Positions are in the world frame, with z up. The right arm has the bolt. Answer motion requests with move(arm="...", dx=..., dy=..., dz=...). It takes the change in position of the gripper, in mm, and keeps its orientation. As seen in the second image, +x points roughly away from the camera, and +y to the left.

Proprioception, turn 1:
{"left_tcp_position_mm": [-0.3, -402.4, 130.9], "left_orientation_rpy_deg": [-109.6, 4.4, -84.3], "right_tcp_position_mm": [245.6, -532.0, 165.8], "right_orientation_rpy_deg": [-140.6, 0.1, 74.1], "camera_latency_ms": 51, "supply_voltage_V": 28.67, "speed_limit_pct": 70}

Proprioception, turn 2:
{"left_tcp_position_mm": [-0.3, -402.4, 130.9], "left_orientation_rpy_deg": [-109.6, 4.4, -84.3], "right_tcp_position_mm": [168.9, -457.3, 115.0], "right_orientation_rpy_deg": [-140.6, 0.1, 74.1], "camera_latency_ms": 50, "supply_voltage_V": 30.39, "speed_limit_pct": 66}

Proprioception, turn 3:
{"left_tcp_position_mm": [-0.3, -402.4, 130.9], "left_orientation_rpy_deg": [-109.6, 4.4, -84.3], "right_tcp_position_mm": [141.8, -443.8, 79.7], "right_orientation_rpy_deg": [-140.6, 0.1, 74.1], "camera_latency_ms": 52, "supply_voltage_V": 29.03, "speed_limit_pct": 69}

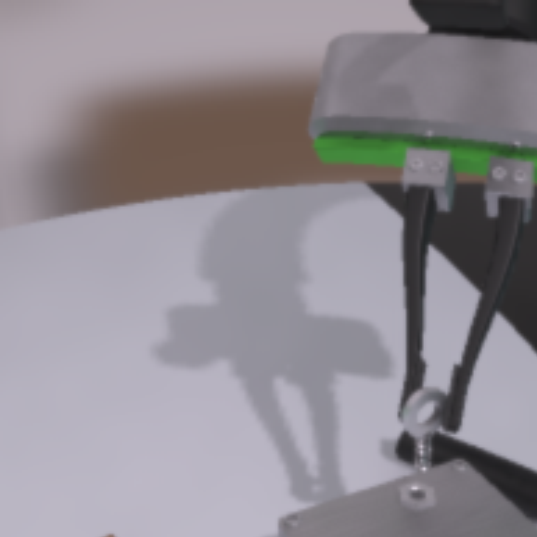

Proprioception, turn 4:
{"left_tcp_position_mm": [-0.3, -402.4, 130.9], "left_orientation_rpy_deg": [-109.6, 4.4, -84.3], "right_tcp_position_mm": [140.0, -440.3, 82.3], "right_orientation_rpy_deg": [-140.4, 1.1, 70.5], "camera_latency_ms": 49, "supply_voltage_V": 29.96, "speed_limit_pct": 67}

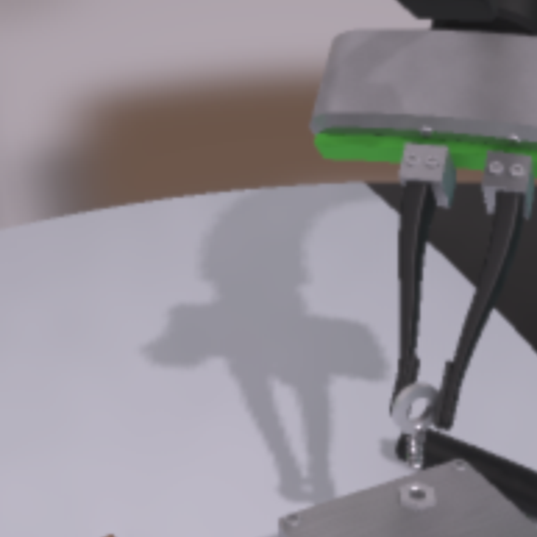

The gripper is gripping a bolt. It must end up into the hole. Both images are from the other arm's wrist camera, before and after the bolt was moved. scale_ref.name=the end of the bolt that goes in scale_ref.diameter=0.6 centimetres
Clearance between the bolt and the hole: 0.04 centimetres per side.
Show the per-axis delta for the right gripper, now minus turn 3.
[-1.8, 3.5, 2.6]
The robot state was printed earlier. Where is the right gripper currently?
[140.0, -440.3, 82.3]
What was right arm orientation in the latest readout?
[-140.4, 1.1, 70.5]
